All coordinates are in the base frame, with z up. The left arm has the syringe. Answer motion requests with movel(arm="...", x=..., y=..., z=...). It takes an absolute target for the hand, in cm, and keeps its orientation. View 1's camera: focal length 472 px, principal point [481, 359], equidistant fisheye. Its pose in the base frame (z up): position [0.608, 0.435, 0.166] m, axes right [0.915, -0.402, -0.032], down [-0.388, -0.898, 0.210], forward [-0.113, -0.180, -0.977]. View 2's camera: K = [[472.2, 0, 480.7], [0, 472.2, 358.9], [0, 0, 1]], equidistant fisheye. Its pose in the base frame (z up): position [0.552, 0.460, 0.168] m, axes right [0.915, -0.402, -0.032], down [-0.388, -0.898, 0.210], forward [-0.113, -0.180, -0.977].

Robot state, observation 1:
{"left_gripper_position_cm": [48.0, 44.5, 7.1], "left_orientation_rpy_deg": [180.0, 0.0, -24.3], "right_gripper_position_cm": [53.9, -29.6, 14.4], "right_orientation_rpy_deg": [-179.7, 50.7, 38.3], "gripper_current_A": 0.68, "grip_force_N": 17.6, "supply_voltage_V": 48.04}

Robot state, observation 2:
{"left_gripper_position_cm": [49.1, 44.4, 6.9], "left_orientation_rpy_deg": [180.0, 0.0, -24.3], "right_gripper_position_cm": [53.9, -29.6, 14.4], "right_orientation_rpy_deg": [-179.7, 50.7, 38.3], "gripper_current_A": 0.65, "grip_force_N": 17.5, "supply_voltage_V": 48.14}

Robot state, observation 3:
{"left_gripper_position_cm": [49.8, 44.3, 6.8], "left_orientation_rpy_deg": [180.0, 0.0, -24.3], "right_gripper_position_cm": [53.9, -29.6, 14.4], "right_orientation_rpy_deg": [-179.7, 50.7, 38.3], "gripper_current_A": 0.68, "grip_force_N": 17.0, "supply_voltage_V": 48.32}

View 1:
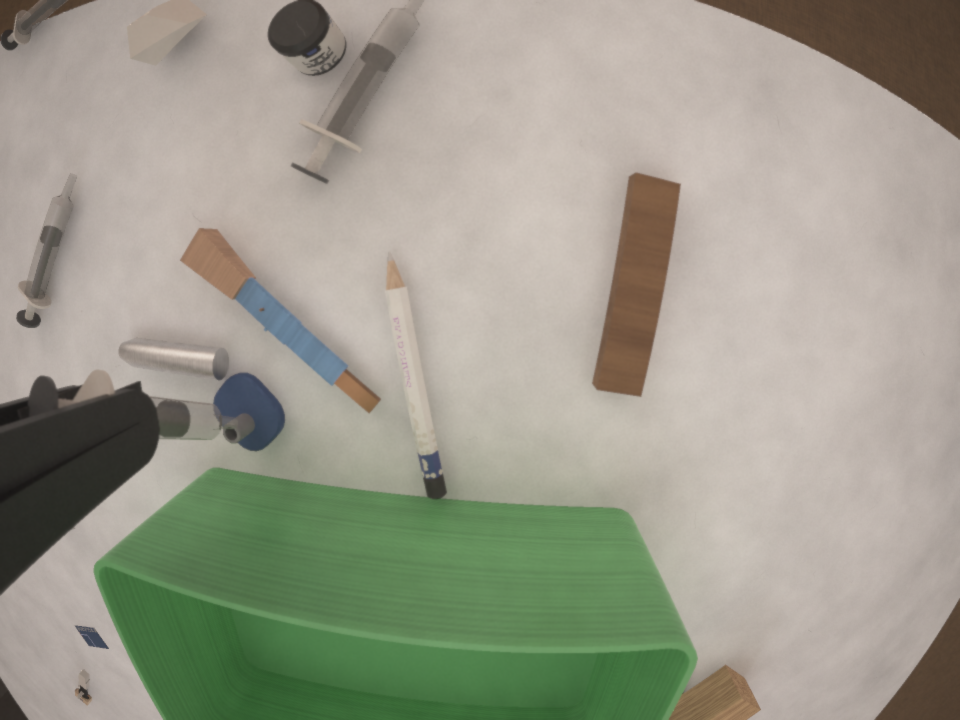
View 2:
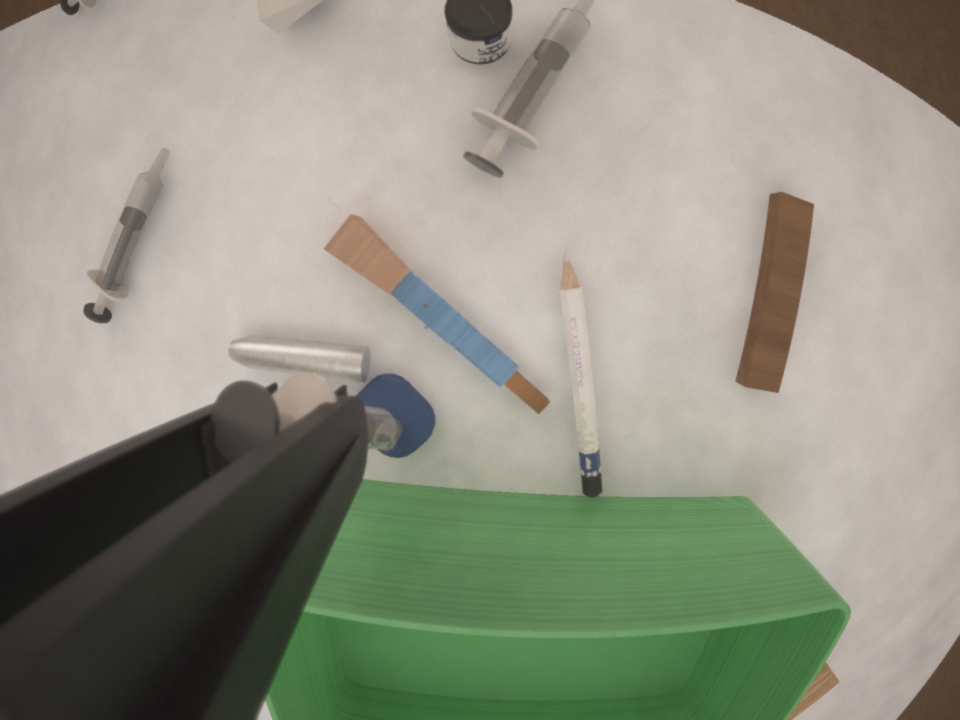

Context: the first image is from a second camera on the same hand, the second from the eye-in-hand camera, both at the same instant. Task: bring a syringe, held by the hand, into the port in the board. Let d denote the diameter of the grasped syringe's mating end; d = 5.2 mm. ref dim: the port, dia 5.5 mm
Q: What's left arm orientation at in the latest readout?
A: [180.0, 0.0, -24.3]
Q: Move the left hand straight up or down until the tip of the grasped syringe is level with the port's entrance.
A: movel(arm="left", x=49.8, y=44.3, z=6.5)
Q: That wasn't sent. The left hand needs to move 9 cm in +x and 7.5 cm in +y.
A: movel(arm="left", x=58.8, y=51.8, z=6.8)
